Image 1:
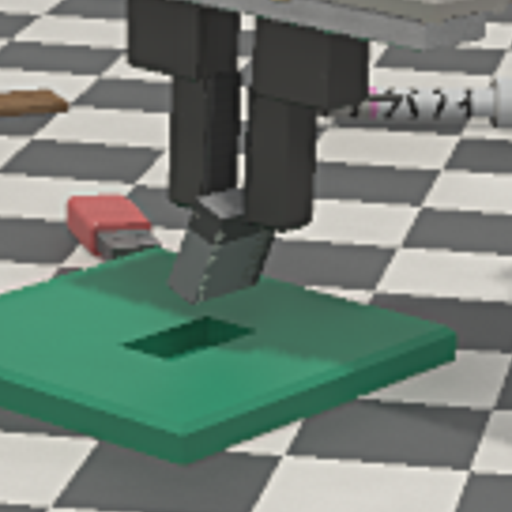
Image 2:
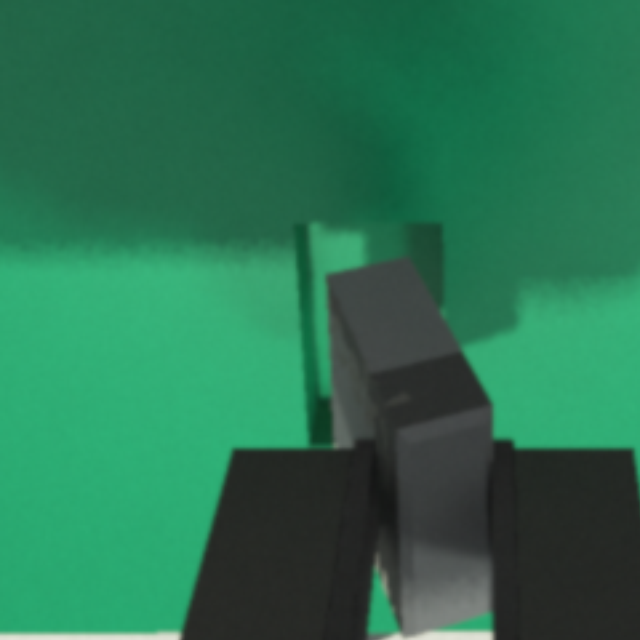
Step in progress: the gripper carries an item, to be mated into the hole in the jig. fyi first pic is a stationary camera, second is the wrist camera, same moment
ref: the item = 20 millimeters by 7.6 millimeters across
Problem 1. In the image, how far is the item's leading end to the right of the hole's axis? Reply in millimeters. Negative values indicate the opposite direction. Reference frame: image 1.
4.2

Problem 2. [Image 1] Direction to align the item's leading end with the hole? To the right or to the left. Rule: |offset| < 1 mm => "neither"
left

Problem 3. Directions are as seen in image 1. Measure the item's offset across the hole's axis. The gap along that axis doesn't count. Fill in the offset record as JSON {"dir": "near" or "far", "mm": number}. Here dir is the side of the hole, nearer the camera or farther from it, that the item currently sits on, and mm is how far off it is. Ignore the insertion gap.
{"dir": "far", "mm": 3.9}

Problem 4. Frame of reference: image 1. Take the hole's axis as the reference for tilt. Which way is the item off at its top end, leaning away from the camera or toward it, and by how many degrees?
Toward the camera, 14°

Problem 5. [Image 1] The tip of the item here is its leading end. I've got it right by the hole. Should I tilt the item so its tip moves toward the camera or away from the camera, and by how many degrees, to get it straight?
Tip toward the camera, 14°

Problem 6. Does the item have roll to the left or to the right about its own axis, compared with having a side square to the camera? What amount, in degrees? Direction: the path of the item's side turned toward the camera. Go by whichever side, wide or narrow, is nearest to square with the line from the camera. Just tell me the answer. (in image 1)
left, 34°

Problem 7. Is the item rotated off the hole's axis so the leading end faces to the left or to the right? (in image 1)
left
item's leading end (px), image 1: [211, 287]
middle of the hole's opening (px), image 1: [189, 338]
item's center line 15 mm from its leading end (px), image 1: [233, 227]
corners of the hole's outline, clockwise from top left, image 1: [118, 345], [206, 316], [259, 331], [171, 361]
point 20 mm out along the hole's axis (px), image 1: [191, 244]
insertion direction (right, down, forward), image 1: [-0.06, 0.95, 0.29]
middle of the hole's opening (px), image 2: [373, 338]
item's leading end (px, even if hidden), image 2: [368, 354]
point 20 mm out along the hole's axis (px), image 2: [353, 488]
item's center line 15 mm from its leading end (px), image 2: [419, 464]
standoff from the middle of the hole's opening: 9.7 mm
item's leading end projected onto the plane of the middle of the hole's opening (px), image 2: [377, 290]
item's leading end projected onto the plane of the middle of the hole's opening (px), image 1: [210, 332]

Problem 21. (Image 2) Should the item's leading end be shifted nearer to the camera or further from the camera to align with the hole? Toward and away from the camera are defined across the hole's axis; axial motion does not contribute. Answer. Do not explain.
further

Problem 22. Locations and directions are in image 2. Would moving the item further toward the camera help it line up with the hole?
No
